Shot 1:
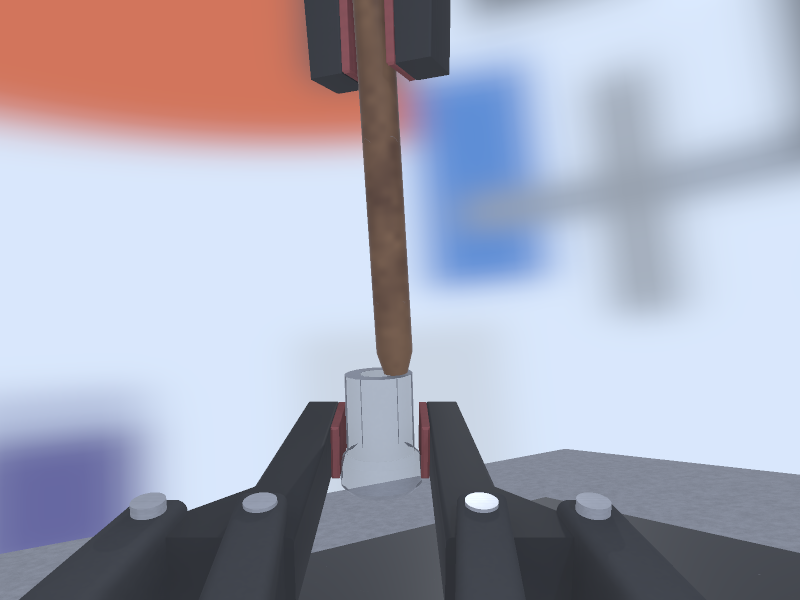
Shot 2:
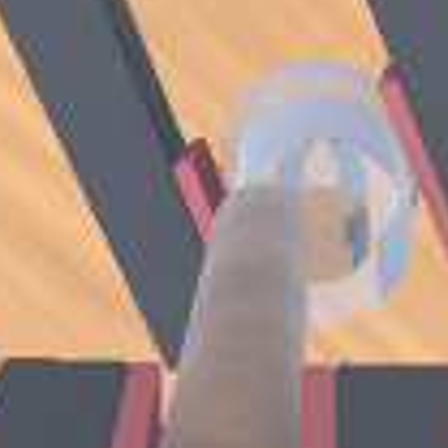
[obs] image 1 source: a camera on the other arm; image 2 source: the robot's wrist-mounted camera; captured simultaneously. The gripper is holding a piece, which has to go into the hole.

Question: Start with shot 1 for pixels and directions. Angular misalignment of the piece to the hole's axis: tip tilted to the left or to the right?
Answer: right
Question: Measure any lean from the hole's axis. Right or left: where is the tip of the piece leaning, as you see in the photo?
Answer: right
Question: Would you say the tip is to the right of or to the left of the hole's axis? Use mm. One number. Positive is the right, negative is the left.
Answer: 3.6
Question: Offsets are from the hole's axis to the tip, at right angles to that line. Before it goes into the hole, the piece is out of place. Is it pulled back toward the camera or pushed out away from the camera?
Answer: Pulled back
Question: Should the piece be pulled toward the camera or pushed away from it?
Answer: pushed
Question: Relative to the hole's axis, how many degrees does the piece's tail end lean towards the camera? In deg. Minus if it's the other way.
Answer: 4.9
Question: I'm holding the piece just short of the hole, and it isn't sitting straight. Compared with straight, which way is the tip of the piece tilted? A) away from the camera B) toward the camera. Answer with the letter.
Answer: A
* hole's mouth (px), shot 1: [378, 373]
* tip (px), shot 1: [395, 372]
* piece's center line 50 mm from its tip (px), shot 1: [379, 118]
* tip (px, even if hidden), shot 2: [262, 220]
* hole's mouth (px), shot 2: [321, 234]
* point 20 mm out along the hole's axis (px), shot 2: [321, 319]
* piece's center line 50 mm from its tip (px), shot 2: [238, 396]
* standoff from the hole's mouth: 0.6 mm
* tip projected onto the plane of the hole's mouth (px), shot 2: [262, 218]
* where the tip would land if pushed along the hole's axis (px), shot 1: [395, 375]
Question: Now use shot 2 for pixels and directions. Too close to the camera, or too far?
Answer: Too close.
